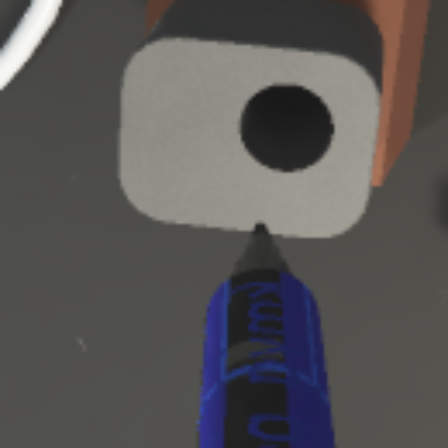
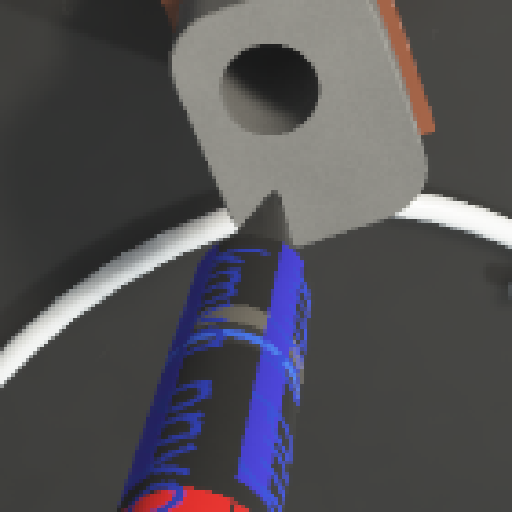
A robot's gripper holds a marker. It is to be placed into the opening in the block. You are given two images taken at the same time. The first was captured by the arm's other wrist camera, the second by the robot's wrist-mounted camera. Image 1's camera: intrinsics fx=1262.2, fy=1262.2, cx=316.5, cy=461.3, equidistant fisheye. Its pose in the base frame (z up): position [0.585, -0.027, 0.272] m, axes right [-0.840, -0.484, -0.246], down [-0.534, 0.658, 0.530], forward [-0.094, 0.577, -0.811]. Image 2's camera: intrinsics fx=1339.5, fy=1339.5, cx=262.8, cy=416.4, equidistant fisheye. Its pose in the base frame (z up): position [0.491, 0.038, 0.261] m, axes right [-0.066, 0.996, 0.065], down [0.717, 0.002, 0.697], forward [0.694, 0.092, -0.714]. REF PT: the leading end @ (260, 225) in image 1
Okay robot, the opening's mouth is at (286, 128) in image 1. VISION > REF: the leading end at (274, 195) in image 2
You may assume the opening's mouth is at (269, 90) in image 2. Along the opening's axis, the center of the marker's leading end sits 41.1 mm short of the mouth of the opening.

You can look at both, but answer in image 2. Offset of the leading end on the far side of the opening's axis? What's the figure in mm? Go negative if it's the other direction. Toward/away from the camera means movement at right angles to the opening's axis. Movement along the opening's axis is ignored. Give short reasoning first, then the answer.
Image 2: leading end at (274, 195), opening at (269, 90)
Image 1: leading end at (260, 225), opening at (286, 128)
Let g be the gap along the axis, d the offset away from image 2's camera, and s the offset to the right in image 2
s ≈ 0.4 mm
In image 2 it looks 14.2 mm out along the axis: 0.35 g + 0.94 d = 14.2
In image 1 it looks 14.3 mm out along the axis: 0.34 g - 0.17 d + 0.92 s = 14.3
Solving: g = 40.9 mm, d = -0.1 mm
Final answer: -0.1
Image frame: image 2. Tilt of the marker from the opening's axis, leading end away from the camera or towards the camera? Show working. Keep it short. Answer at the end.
If it were straight, the marker would be seen about 25° from end-on
It's seen about 21° from end-on
Its rear end leans 25 - 21 = 4° towards the camera, so its leading end points away from the camera
Final answer: Away
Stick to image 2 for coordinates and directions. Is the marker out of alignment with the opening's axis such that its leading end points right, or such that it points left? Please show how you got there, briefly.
Leading end at (274, 195)
50 mm back along its center line: (235, 365)
If it were straight, that would be at (278, 402)
The difference has a component of 42.5 px left
At about 9.84 px/mm, that's 42.5 / 9.84 = 4.3 mm
Its rear end leans asin(4.3 / 50) = 5° that way, so its leading end points right
Final answer: Right
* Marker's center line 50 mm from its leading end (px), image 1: (264, 396)
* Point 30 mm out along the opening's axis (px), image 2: (270, 163)
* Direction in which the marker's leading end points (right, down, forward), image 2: [0.09, -0.49, 0.87]
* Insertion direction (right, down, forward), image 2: [0.00, -0.57, 0.82]
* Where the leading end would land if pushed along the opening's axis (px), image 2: (272, 89)
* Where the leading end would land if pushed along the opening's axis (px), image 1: (285, 130)
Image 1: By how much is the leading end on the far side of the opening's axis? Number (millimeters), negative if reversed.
0.5
